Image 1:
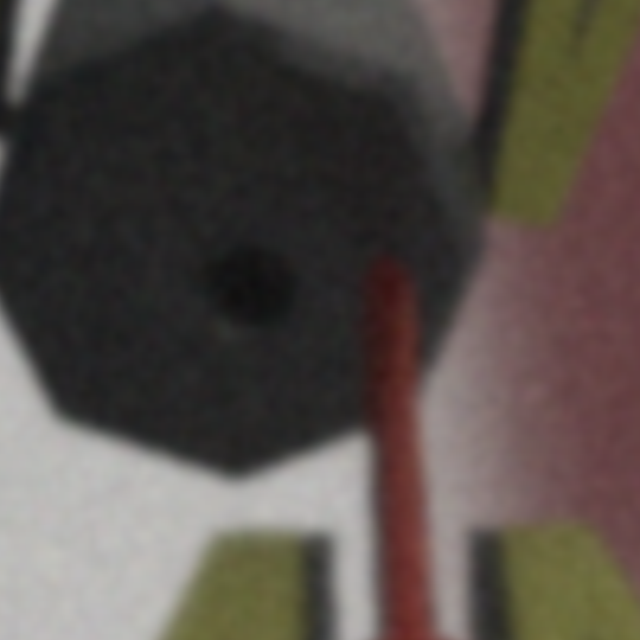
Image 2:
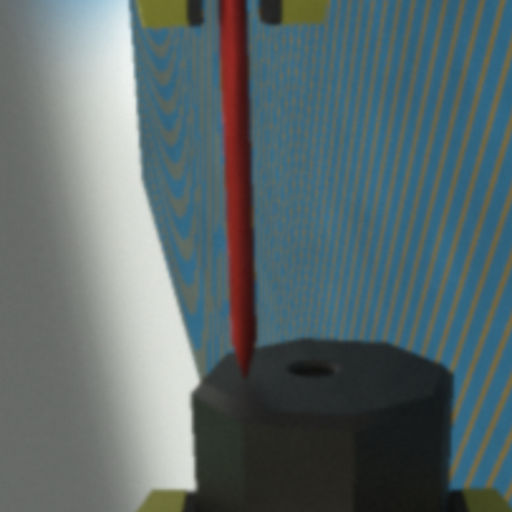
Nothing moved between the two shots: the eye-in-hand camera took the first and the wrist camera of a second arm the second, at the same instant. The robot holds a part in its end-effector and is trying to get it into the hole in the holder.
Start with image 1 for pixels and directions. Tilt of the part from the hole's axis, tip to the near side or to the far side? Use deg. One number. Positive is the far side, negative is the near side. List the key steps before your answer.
If it were straight, the part would be seen about 23° from end-on
It's seen about 23° from end-on
Its tail end leans 23 - 23 = 0°
Final answer: 0
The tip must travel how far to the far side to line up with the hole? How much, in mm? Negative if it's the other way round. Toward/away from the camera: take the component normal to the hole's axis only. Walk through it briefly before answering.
Image 1: tip at (383, 257), hole at (246, 291)
Image 2: tip at (245, 377), hole at (313, 368)
Let g be the gap along the axis, d the offset away from image 1's camera, and s the offset to the right in image 1
s ≈ 6.6 mm
In image 1 it looks -1.9 mm out along the axis: 0.39 g + 0.92 d - 0.06 s = -1.9
In image 2 it looks -0.8 mm out along the axis: 0.95 g + 0.31 d - 0.05 s = -0.8
Solving: g = 0.0 mm, d = -1.7 mm
Final answer: 1.7
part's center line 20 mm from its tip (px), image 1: (395, 443)
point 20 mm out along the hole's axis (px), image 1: (236, 480)
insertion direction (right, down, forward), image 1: [-0.03, -0.42, 0.91]
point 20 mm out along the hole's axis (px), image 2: (311, 147)
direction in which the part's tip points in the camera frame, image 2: [0.01, 0.92, 0.39]
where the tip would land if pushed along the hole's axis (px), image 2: (245, 378)
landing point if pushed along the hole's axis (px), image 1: (383, 256)
